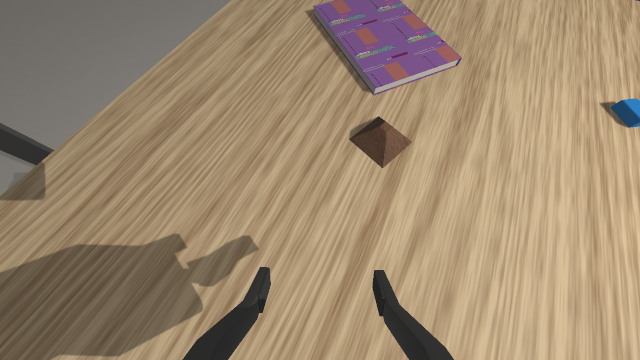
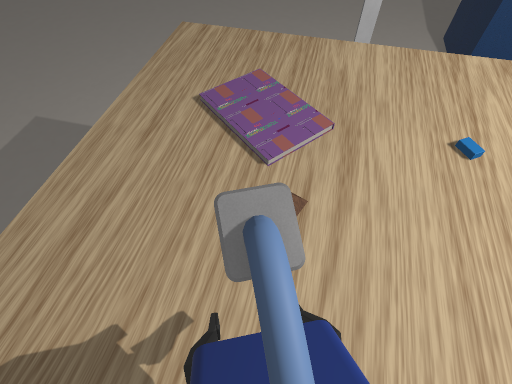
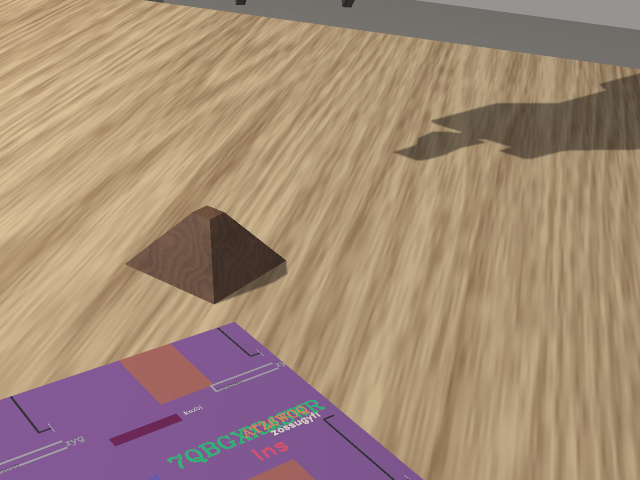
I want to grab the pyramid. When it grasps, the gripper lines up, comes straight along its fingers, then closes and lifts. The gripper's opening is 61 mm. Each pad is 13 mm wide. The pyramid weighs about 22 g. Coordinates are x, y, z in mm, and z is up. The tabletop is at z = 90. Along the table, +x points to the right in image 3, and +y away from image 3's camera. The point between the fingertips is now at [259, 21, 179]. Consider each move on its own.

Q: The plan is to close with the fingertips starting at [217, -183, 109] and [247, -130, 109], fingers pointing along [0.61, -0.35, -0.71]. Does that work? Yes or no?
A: No

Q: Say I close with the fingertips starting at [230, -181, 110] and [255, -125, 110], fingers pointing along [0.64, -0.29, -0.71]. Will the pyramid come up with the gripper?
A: No

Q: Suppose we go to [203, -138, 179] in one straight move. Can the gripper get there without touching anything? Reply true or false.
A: true

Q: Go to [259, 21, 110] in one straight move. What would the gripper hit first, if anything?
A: Nothing
